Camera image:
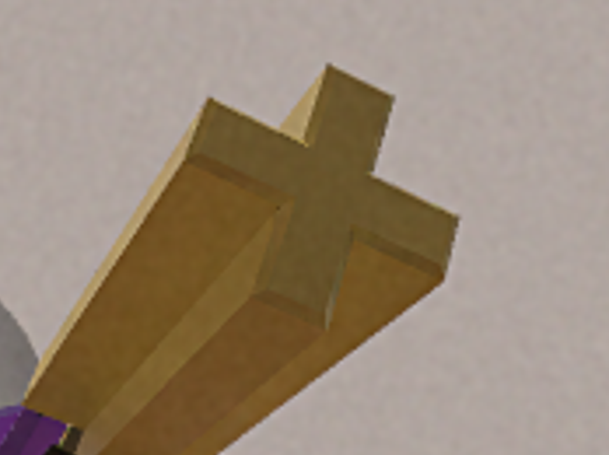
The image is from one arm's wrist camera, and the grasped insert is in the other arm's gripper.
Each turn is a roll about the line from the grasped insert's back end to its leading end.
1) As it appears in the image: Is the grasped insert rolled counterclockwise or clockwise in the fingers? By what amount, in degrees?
Counterclockwise, 8°
